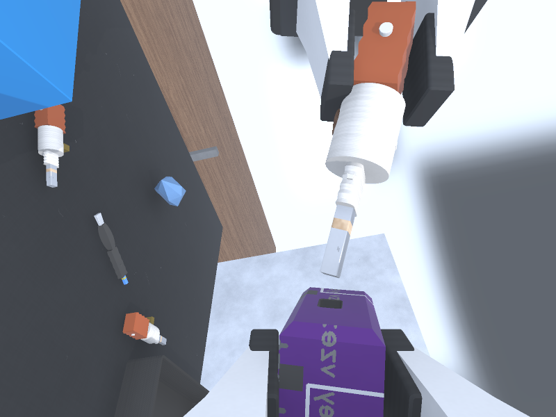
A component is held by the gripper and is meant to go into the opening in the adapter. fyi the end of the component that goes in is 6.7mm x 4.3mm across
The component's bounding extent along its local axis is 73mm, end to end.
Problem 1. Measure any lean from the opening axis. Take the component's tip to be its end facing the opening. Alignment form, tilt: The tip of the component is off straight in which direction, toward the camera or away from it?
The tip is off straight by 13° toward the camera.
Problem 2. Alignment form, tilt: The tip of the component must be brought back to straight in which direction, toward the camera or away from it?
The tip must be brought back 13° away from the camera.
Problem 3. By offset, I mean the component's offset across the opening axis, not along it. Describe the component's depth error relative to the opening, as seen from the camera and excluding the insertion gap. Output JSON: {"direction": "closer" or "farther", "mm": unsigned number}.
{"direction": "farther", "mm": 5}
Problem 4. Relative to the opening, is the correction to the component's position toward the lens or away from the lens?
Toward the lens
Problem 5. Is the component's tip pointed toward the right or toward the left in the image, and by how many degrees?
Toward the left, 12°
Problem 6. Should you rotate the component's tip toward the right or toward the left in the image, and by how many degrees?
Toward the right, 12°
